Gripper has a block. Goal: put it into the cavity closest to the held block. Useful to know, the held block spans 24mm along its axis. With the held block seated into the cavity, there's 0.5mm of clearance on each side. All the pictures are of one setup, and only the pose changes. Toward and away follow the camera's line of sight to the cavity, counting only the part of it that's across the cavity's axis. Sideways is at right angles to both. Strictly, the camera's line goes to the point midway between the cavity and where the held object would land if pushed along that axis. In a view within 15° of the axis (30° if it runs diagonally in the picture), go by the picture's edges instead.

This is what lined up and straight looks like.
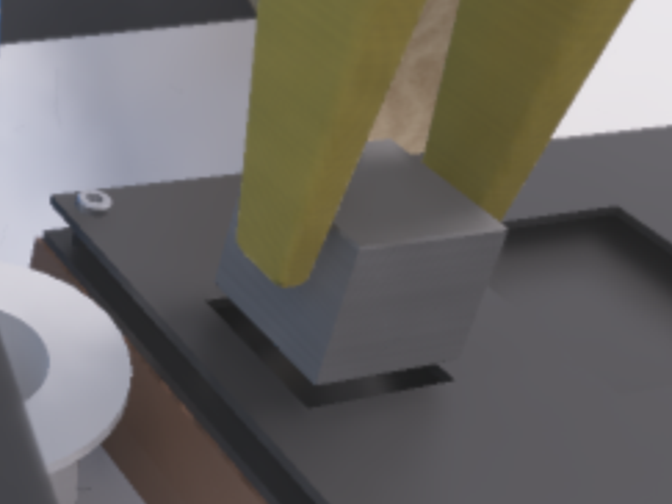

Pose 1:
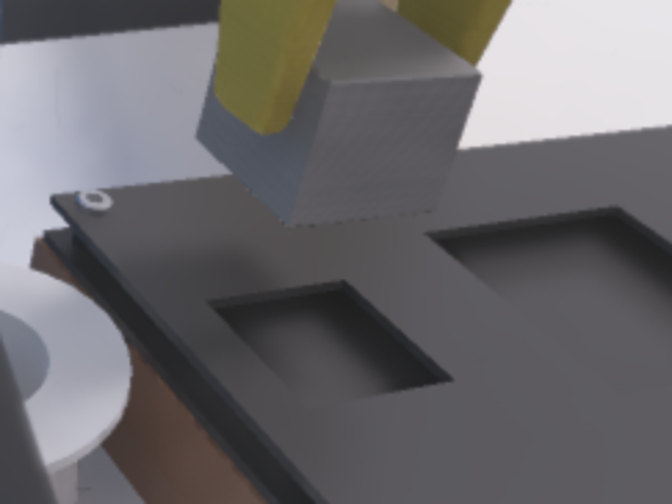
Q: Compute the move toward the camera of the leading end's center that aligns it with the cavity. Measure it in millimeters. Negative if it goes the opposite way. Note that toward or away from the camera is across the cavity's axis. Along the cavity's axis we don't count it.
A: +10.0
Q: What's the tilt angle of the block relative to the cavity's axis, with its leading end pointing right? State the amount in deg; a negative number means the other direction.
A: 0
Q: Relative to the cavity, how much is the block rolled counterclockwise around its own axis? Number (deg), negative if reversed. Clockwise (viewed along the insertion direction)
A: -2
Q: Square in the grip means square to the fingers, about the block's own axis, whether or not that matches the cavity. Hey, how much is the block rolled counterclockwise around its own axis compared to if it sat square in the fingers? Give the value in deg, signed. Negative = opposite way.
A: -6
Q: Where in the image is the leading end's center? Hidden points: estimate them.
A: [311, 175]
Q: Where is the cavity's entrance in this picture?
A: [327, 339]
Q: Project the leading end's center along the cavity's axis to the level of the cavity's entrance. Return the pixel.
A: [277, 290]
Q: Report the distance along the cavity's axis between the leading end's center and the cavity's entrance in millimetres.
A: 21.8 mm

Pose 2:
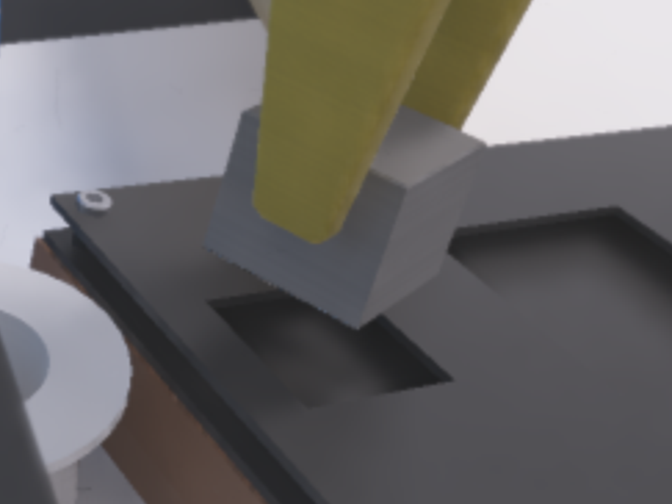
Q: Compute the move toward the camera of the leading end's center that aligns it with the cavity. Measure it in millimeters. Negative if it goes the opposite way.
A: +4.2
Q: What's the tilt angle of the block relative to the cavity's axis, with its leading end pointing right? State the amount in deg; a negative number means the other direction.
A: -1
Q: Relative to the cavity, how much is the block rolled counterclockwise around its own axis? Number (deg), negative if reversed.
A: +24
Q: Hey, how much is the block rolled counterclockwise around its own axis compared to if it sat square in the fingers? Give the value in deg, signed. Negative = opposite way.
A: 0
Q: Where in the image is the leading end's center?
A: [320, 262]
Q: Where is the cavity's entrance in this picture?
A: [327, 339]
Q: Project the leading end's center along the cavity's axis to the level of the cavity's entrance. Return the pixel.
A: [303, 317]
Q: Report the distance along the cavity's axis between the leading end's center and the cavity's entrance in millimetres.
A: 10.5 mm

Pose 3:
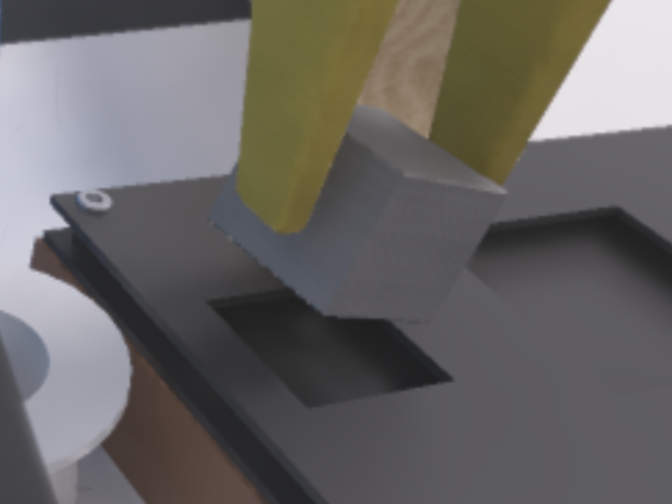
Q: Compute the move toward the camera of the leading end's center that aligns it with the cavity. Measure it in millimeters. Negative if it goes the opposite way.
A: +4.6
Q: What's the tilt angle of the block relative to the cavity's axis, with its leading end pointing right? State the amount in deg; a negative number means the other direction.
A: -11
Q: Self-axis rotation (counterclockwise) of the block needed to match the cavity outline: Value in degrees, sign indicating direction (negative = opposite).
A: -7
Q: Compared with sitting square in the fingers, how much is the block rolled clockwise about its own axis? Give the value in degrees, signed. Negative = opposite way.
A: -7
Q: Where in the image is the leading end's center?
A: [317, 272]
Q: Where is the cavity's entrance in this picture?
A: [327, 339]
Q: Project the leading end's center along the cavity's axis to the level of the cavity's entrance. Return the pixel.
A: [303, 316]
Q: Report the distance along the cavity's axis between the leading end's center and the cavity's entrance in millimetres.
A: 8.5 mm

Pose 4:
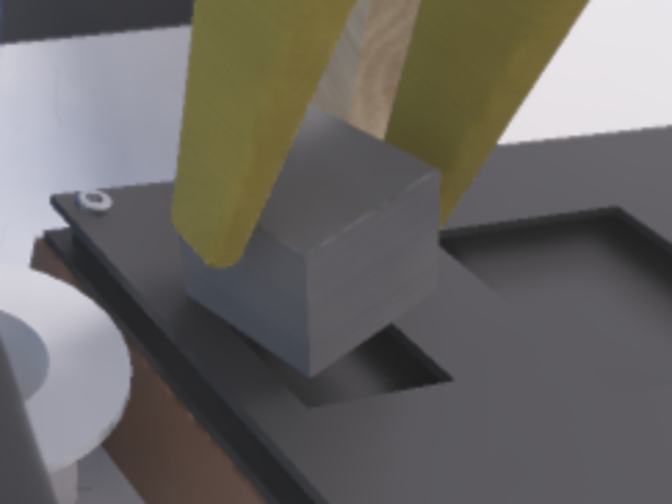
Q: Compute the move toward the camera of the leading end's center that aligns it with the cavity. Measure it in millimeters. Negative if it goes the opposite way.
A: +2.9
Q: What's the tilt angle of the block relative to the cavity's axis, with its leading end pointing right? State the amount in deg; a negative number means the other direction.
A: +14
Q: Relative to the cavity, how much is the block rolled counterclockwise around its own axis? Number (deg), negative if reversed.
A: +11
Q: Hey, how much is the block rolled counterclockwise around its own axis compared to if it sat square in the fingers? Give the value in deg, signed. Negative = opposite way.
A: +11
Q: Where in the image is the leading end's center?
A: [308, 293]
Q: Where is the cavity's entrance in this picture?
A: [327, 339]
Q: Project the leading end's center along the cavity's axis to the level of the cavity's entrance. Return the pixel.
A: [300, 321]
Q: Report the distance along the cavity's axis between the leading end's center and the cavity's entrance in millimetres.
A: 5.3 mm

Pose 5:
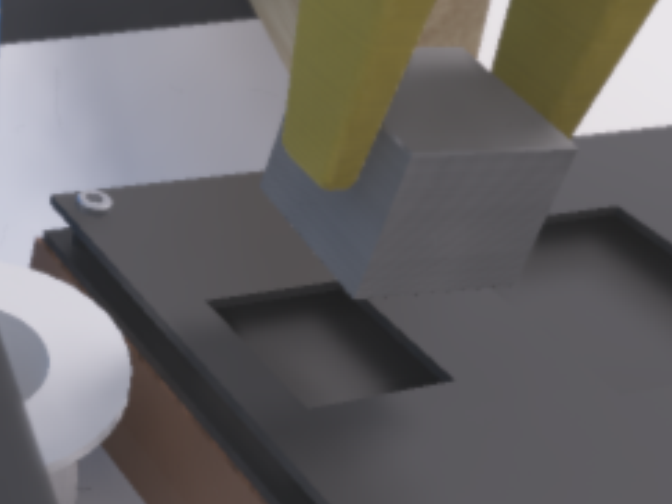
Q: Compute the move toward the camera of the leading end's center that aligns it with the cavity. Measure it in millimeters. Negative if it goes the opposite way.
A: -4.4
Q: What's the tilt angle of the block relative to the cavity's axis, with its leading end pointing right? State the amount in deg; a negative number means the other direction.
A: -3
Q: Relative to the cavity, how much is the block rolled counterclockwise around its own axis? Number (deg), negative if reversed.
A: -5
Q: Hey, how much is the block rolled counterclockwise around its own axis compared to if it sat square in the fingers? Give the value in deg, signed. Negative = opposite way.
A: 0
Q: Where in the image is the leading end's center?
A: [382, 237]
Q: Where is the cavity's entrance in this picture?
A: [327, 339]
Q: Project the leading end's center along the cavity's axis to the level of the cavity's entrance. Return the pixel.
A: [341, 360]
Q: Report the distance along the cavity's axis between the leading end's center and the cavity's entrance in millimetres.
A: 22.6 mm

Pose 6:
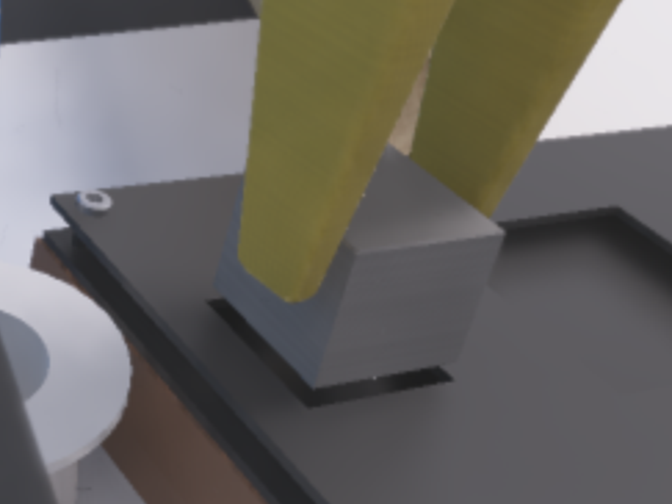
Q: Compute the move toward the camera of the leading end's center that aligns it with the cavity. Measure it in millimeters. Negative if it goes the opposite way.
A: +0.3
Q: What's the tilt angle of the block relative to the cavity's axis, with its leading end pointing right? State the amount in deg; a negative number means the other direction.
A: 0
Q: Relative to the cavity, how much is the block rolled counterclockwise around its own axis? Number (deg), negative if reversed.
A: 0
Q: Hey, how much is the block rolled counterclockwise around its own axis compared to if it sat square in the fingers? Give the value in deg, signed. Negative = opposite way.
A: -10
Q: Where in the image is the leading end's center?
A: [331, 325]
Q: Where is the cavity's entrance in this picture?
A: [327, 339]
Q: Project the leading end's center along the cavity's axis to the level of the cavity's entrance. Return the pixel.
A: [327, 338]
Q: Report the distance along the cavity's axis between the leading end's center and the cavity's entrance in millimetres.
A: 2.5 mm
